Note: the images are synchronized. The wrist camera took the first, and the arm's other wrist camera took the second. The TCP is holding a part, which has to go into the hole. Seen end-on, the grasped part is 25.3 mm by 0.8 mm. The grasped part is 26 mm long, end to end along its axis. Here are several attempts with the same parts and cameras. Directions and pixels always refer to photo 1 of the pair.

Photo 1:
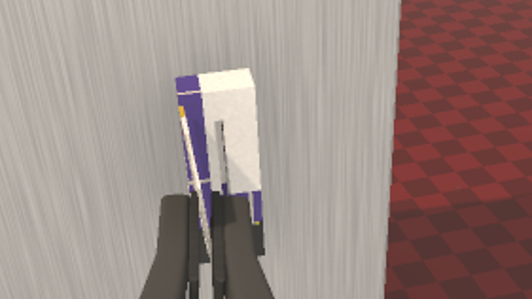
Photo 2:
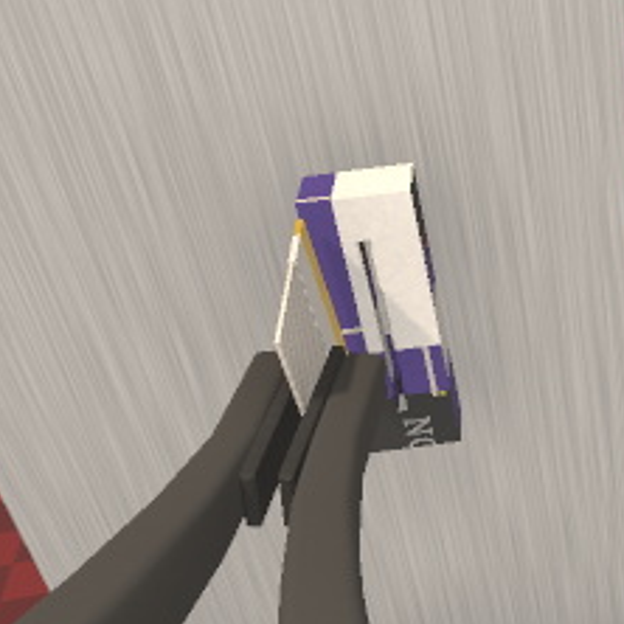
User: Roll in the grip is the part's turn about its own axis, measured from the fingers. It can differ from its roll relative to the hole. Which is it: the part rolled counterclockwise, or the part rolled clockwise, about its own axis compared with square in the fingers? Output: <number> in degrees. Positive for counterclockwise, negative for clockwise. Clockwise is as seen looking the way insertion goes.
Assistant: 11
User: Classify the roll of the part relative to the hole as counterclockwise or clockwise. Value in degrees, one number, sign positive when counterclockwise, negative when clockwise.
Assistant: 4
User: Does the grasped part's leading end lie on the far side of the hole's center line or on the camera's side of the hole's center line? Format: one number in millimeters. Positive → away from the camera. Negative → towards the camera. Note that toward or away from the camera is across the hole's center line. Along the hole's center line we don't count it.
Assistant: -5.2

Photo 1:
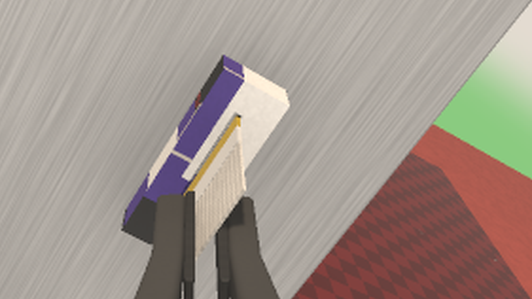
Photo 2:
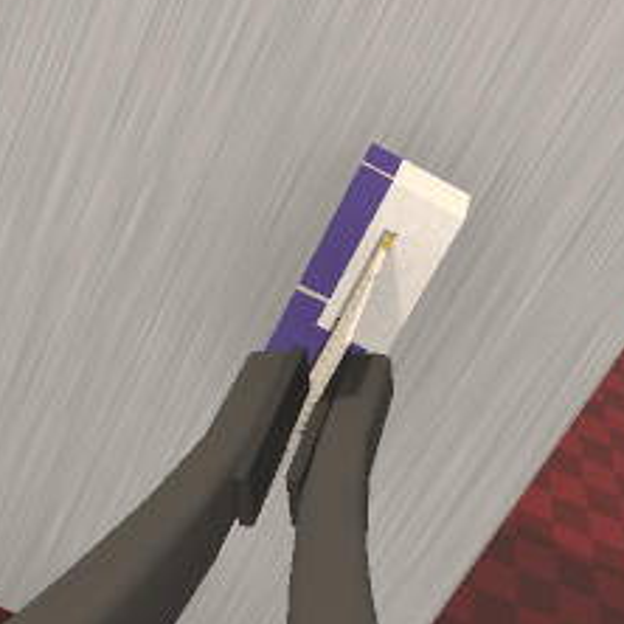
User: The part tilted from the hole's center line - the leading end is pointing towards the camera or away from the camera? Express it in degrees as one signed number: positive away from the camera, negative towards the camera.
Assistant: 0
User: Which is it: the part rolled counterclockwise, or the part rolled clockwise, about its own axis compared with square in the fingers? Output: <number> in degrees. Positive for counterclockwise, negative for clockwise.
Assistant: -29
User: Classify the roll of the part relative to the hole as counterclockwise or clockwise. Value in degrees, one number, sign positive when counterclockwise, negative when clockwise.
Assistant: 0
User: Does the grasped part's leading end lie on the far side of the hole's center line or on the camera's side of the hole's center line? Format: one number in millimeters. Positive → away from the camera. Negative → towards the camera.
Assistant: 0.0

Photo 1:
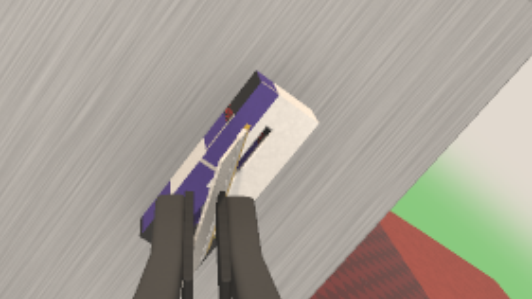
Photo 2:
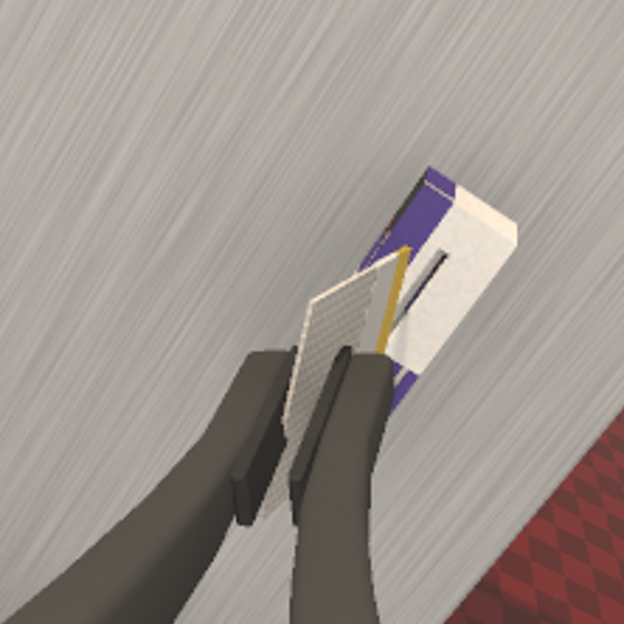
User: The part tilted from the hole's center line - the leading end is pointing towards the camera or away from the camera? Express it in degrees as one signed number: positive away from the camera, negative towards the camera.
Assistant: 12
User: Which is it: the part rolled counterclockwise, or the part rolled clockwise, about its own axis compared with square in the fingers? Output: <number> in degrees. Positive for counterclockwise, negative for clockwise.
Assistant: -16
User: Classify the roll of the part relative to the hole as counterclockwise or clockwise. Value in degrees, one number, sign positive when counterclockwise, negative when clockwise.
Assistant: 20
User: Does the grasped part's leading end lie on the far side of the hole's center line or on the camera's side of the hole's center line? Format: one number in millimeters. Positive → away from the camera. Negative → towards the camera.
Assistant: 0.1

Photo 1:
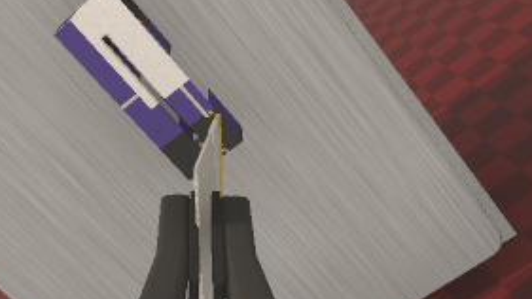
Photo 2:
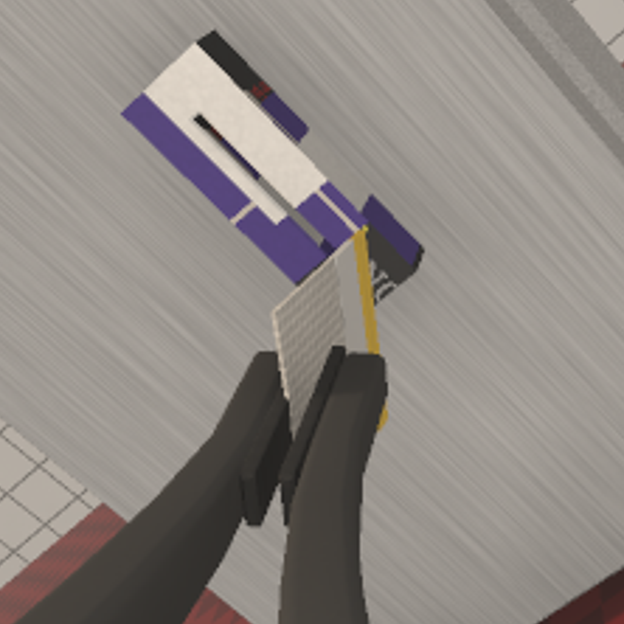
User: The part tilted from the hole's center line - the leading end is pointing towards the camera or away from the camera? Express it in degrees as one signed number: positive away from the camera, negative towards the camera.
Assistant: 3
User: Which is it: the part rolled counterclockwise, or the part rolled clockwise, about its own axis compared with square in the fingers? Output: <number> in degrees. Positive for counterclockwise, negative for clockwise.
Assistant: 4
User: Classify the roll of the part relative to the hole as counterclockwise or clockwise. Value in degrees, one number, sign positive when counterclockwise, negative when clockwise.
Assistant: -37
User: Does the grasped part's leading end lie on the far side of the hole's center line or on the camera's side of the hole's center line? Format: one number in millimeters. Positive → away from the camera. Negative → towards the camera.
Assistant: 13.1

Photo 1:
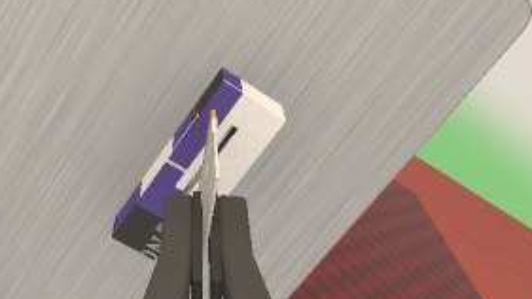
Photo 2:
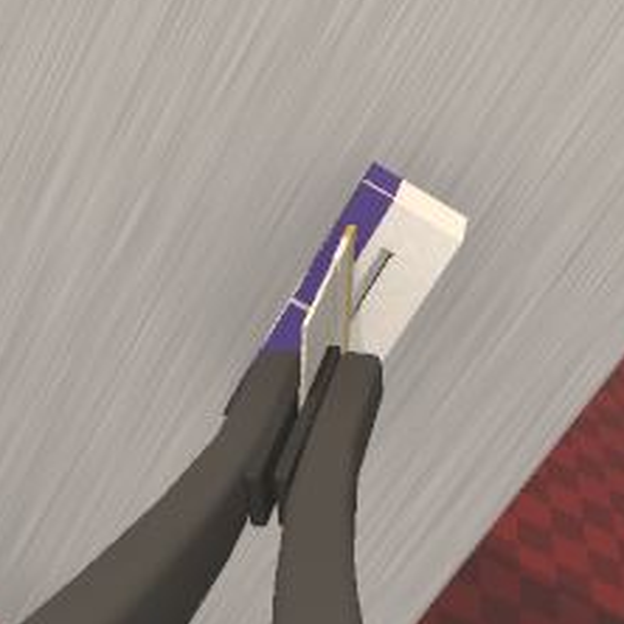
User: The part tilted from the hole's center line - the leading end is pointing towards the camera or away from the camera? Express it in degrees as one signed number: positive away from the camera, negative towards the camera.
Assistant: 0
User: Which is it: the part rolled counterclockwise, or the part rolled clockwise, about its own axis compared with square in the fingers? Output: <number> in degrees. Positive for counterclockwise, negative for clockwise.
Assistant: -7
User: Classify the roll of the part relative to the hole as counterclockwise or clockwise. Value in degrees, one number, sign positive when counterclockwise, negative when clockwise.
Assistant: 25
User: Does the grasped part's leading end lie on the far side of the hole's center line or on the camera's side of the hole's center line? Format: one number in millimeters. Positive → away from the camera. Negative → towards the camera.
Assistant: -1.8
